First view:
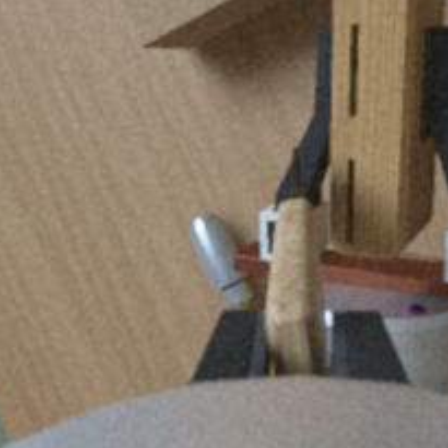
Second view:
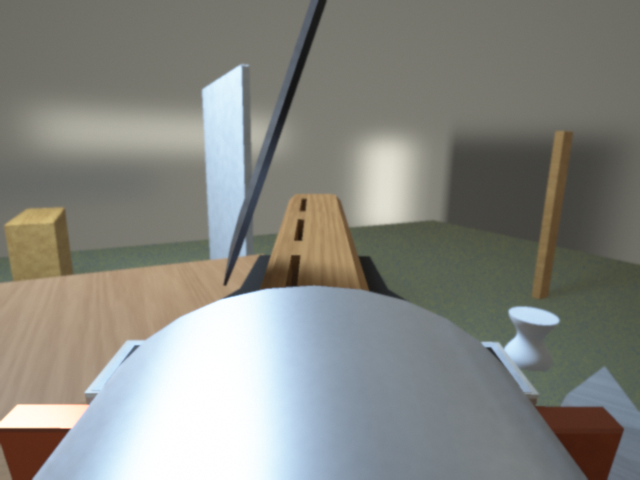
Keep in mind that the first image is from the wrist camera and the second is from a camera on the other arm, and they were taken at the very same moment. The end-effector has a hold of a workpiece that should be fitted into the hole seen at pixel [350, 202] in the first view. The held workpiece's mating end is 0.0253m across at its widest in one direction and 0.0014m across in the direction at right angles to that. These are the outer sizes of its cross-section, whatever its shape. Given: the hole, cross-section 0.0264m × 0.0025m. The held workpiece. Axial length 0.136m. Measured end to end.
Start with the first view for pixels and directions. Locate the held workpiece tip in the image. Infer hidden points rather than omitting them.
(301, 185)
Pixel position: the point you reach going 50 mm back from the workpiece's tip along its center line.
(300, 229)
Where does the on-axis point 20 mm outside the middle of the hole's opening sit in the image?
(329, 217)
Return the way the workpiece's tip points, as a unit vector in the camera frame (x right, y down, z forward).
[0.01, -0.32, 0.95]
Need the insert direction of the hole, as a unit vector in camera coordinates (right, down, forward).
[0.36, -0.30, 0.88]
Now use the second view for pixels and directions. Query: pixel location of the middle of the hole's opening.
(293, 274)
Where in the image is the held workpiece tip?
(228, 263)
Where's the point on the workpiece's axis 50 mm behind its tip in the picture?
(301, 47)
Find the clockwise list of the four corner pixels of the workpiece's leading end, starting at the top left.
(230, 245), (232, 246), (226, 285), (223, 284)
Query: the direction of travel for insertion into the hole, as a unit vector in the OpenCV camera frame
[-0.01, 0.96, 0.29]
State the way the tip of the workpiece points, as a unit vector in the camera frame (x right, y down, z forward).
[-0.36, 0.89, 0.27]
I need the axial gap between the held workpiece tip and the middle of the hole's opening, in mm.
0.9 mm
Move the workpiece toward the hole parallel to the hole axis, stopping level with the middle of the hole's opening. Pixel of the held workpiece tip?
(228, 267)
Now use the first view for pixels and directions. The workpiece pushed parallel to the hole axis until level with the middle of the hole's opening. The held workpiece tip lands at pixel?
(302, 184)
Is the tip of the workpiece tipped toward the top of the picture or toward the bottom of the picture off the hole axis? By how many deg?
0°
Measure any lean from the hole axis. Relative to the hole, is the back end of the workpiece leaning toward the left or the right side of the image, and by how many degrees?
Toward the right side, 20 degrees
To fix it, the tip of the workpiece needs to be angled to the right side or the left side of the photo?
It needs to be angled to the right side.
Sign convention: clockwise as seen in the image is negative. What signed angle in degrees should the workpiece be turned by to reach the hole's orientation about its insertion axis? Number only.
-9
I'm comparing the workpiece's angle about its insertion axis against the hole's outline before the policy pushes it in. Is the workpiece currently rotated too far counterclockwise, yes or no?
Yes.
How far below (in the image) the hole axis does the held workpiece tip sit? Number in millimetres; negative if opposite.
-4.2
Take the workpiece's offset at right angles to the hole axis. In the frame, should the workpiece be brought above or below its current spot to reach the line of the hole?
Below
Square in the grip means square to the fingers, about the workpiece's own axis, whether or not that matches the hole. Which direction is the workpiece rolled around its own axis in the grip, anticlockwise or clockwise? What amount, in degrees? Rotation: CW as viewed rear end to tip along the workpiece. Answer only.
Anticlockwise, 9°
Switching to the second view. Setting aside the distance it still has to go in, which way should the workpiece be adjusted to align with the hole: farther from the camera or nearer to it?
Nearer
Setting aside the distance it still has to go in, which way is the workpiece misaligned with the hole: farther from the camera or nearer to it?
Farther
